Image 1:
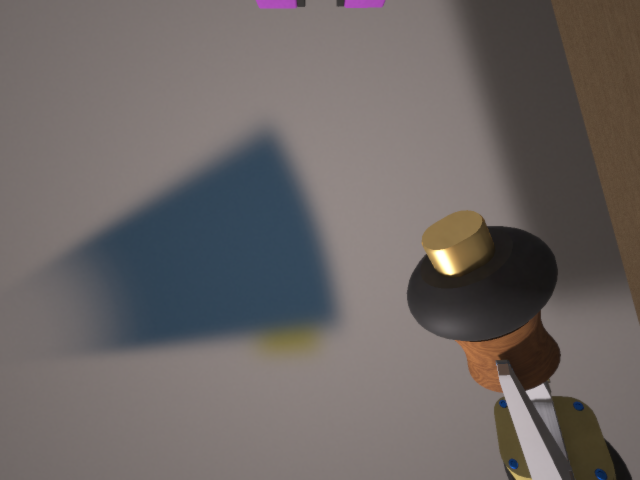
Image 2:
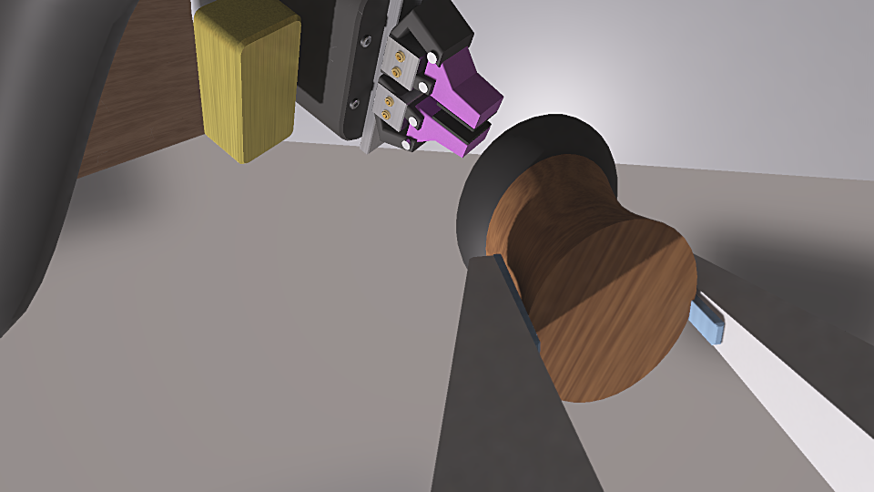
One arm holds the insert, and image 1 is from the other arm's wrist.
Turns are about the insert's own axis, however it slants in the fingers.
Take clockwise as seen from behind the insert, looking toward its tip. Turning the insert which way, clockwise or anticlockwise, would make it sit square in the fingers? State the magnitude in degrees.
25° anticlockwise
